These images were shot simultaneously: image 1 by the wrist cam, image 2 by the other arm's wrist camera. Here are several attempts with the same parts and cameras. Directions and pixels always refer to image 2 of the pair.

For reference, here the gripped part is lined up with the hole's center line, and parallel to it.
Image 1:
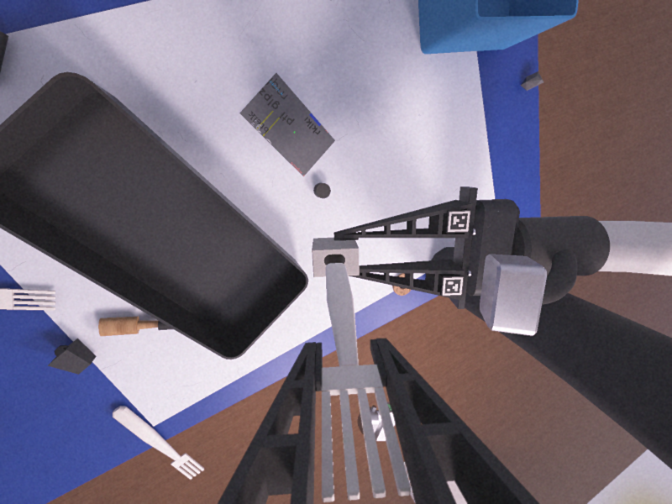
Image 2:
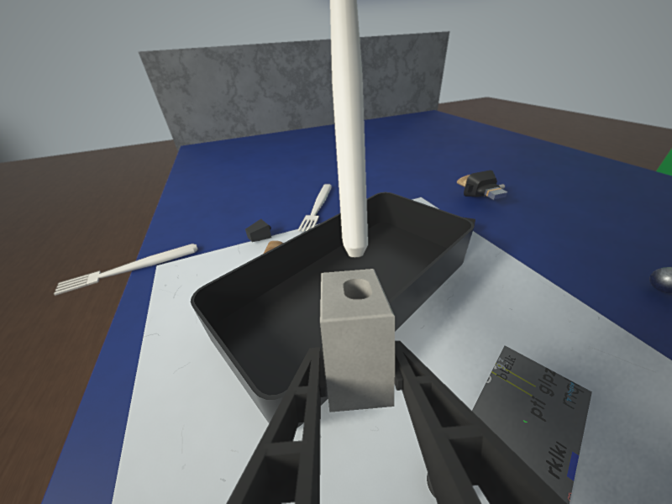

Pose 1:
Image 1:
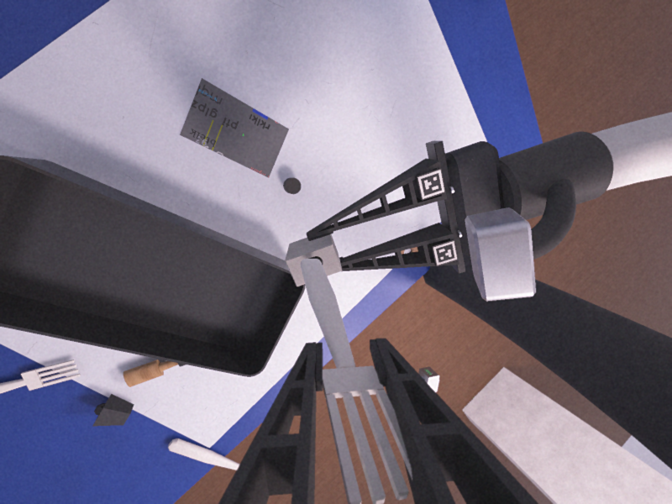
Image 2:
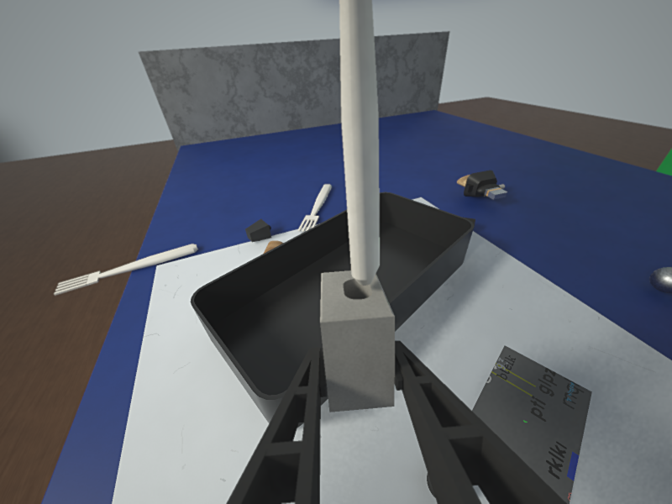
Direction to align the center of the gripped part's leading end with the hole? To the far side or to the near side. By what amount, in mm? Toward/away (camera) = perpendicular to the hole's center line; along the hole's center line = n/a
near side, 0.4 mm

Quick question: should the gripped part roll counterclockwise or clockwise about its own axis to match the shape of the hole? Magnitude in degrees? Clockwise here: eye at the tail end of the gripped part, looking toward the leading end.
counterclockwise, 25°
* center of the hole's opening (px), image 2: [357, 288]
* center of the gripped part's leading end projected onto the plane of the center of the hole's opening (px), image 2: [366, 287]
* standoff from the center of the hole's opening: 3.5 mm

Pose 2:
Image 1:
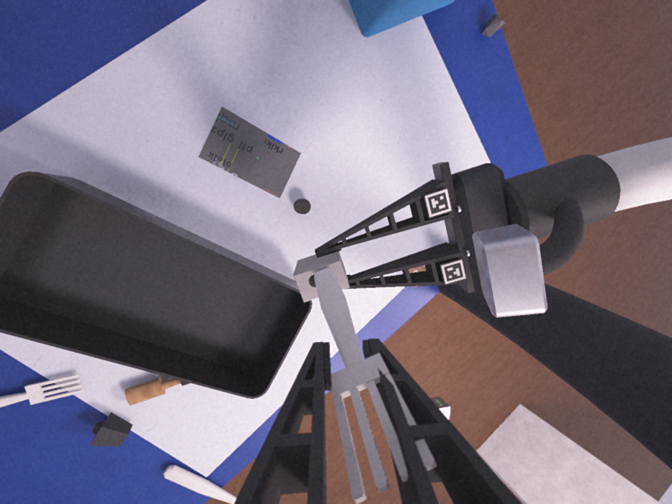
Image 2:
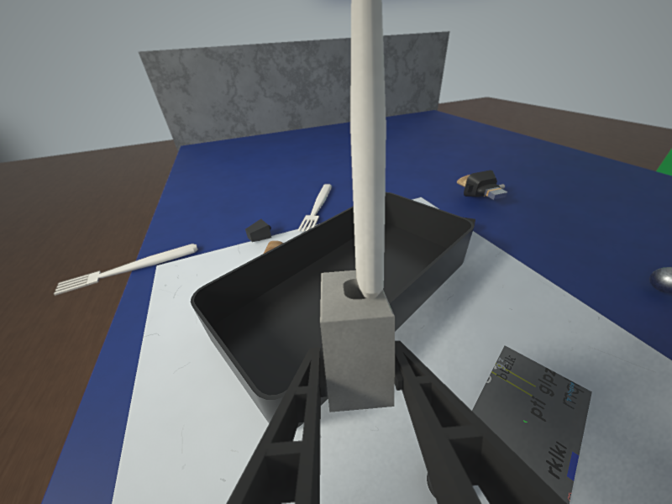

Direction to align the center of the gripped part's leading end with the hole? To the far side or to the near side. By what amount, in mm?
far side, 3.6 mm

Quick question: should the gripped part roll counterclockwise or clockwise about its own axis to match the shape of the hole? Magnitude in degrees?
clockwise, 2°
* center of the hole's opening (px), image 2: [357, 288]
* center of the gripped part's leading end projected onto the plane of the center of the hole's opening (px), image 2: [369, 292]
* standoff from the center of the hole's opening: 0.6 mm

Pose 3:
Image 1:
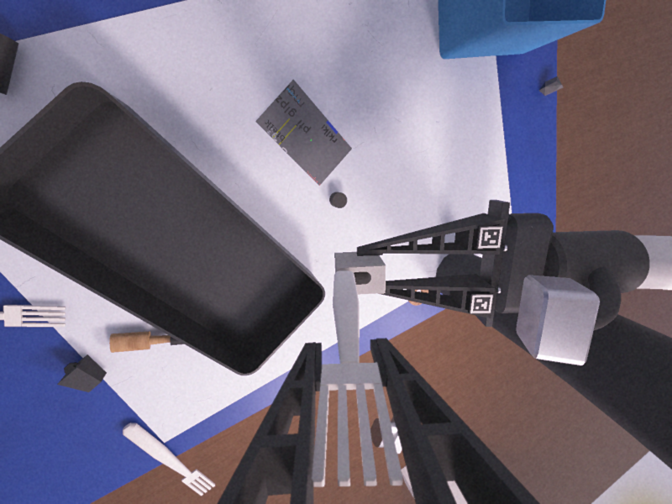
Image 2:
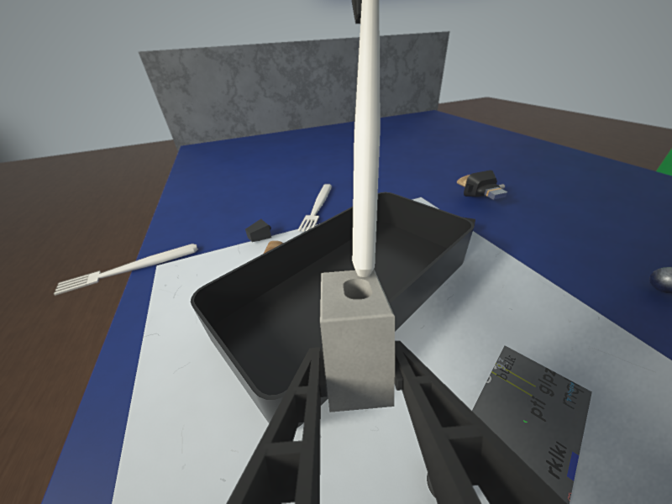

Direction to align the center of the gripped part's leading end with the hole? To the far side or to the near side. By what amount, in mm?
near side, 11.8 mm

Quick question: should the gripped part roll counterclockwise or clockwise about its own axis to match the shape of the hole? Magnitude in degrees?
0°
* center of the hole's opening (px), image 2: [357, 288]
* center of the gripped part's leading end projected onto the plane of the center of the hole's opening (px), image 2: [363, 274]
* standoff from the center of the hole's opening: 0.5 mm

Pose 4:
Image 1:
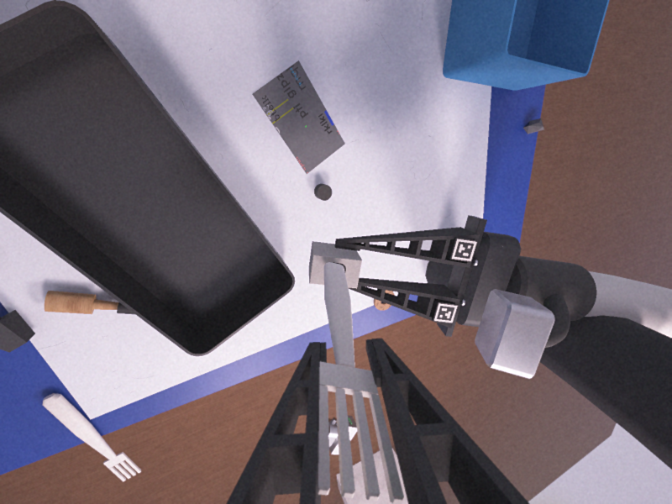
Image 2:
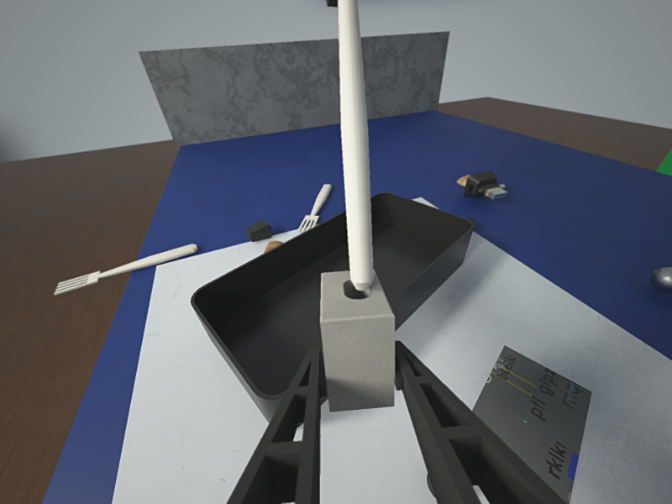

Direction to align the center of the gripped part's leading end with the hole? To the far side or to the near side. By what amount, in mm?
near side, 1.3 mm

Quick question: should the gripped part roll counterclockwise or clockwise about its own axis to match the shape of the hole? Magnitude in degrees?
counterclockwise, 5°
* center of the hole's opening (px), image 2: [357, 288]
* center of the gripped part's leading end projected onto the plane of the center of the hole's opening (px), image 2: [362, 286]
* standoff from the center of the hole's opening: 0.4 mm

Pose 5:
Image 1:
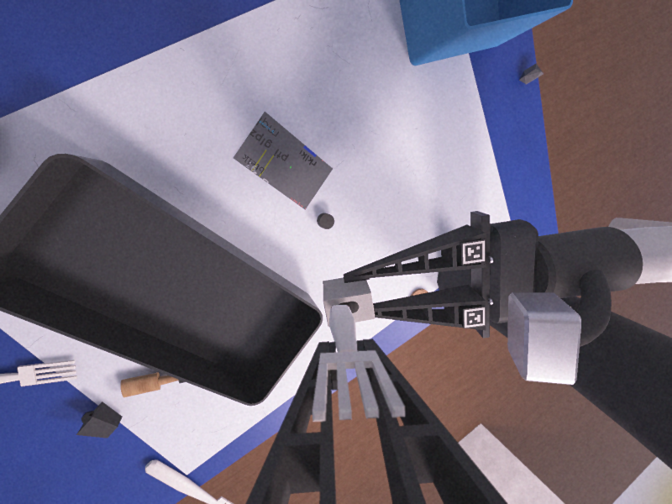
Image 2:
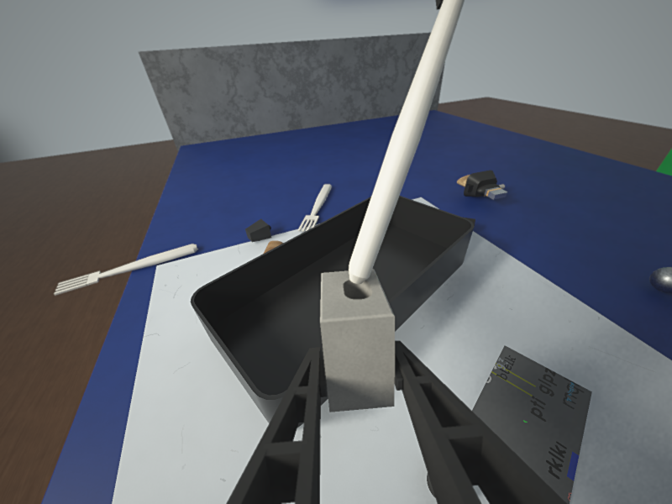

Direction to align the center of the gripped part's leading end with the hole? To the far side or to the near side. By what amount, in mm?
near side, 5.8 mm

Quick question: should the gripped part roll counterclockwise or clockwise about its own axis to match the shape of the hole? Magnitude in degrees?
counterclockwise, 7°
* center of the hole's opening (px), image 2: [357, 288]
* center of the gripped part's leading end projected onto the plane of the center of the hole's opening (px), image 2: [356, 281]
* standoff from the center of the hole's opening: 1.0 mm
